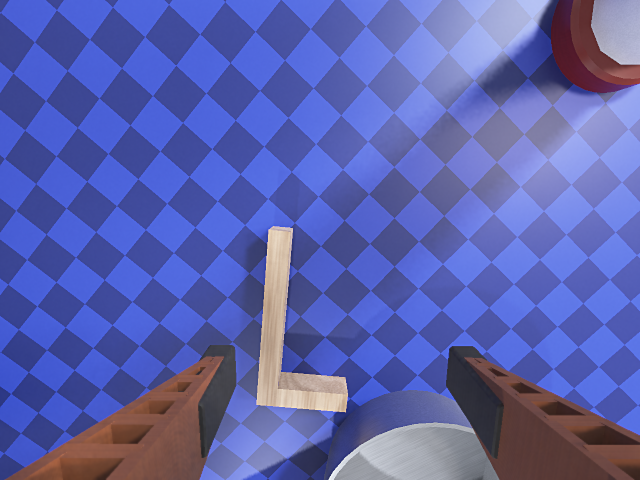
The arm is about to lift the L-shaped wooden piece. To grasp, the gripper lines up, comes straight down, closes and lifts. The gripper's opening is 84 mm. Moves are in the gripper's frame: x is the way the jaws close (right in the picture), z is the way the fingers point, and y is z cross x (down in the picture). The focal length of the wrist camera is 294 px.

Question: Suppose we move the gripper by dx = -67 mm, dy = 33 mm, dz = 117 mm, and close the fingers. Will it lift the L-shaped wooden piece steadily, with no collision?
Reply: Yes.

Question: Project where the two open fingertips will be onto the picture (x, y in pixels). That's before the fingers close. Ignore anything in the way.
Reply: [194, 317] and [298, 318]

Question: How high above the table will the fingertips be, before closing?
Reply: 11 mm

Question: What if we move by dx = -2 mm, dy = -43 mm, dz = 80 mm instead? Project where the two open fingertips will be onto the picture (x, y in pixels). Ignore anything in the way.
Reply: [265, 230] and [395, 231]

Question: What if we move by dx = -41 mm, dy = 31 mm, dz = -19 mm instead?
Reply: [107, 477] and [346, 477]

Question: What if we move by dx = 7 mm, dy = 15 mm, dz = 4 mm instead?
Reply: [257, 392] and [456, 393]

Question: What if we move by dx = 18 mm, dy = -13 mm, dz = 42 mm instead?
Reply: [290, 296] and [448, 297]
